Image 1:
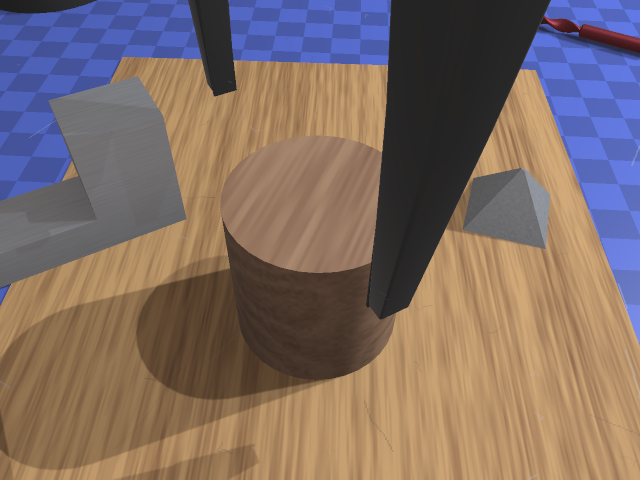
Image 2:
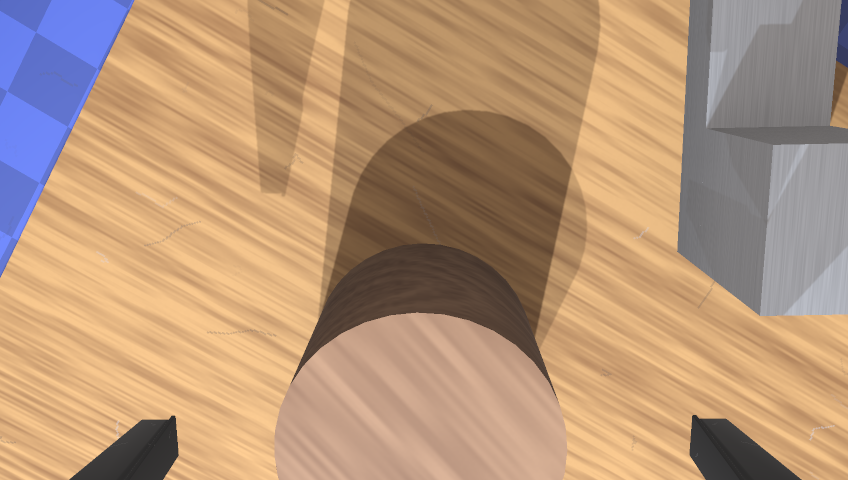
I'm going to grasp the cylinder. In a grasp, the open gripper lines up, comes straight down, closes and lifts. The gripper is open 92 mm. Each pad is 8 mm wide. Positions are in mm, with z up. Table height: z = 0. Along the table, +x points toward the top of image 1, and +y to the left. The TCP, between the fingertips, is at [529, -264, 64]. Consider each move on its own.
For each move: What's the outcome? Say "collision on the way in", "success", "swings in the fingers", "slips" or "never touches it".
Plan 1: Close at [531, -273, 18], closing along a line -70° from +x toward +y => success
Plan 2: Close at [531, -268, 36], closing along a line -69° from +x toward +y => success
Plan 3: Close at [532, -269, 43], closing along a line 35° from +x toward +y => success
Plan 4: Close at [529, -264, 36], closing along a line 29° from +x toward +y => success
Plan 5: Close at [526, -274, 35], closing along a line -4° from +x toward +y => success
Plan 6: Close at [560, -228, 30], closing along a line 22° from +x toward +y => collision on the way in
